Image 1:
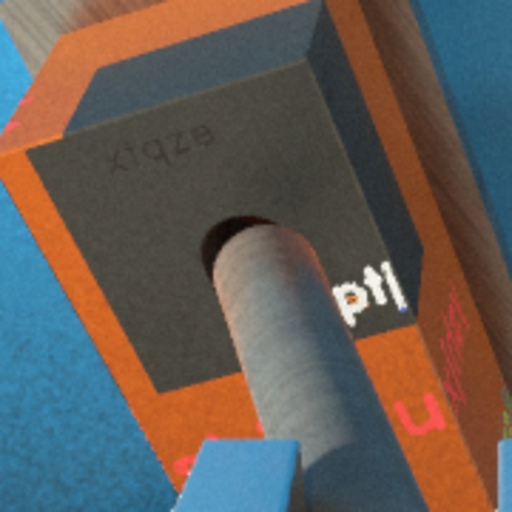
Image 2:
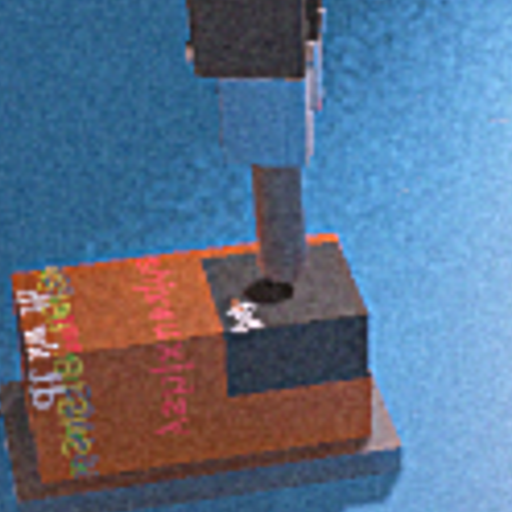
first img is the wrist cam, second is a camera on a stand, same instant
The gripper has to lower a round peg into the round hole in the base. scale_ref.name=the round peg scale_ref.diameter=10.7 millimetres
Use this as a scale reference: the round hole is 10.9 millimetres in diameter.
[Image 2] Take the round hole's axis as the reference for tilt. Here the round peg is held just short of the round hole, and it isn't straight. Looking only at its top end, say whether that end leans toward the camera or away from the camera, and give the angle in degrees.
Toward the camera, 17°
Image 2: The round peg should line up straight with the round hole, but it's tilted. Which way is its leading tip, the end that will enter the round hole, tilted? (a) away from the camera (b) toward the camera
a
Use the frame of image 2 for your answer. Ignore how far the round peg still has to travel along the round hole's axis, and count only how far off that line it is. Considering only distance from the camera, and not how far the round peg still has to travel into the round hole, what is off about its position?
It is too close to the camera
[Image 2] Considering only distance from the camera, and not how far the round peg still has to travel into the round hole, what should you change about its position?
Move it farther from the camera
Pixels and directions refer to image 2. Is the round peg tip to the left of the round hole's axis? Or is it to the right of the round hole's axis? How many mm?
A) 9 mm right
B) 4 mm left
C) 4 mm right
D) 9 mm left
C
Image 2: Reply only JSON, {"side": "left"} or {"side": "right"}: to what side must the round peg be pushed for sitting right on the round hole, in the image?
{"side": "left"}
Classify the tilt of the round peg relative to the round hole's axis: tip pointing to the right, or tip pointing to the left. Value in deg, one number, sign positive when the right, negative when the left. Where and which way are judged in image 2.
1
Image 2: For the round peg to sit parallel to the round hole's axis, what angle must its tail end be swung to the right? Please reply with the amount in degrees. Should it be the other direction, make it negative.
1
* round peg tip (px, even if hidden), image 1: x=265, y=269
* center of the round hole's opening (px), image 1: x=252, y=262
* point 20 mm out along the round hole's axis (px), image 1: x=225, y=363
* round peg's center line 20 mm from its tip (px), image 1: x=303, y=368
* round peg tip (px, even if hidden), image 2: x=283, y=265
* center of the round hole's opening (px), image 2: x=268, y=290
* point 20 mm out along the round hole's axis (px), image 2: x=265, y=213
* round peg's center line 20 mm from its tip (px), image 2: x=279, y=205
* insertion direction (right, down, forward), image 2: [0.01, 0.82, 0.57]
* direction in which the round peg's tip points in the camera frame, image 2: [0.01, 0.62, 0.79]
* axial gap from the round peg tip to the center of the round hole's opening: 8 mm
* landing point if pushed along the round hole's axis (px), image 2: x=285, y=298
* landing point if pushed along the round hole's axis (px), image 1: x=275, y=229
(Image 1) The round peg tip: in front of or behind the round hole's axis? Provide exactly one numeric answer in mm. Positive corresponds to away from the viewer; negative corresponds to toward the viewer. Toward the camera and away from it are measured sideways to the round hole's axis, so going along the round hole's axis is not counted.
-5
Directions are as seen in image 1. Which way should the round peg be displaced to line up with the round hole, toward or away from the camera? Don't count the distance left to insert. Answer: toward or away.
away
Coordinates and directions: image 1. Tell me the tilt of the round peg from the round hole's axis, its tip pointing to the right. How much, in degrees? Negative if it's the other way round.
-16
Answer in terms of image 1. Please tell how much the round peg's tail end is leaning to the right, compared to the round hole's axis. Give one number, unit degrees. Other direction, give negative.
16
